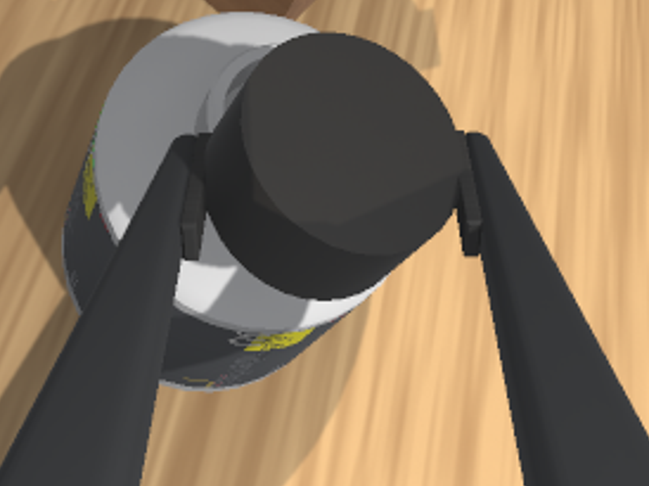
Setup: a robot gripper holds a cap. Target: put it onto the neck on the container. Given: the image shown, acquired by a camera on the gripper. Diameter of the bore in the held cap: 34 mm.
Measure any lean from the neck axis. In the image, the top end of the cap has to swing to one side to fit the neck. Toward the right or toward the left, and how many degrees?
Toward the left, 4°
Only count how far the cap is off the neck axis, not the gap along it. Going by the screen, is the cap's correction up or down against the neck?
The correction is up on the screen.
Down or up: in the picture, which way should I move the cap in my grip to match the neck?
up
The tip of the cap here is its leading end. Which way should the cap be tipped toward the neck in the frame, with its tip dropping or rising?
rising
